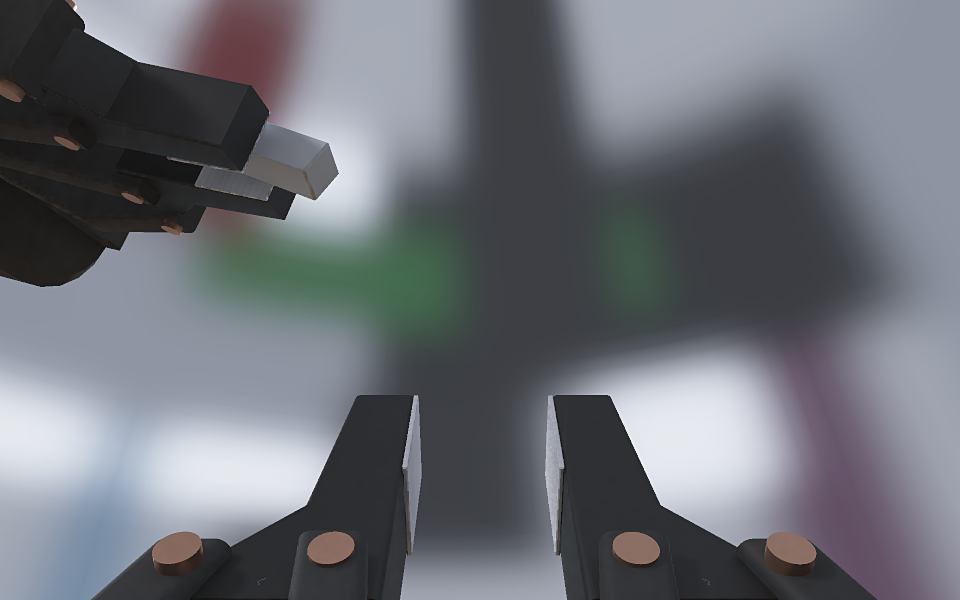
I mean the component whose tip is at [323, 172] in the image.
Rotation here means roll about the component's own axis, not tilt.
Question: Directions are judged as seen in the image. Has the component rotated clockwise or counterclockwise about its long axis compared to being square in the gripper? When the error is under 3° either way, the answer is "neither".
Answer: clockwise
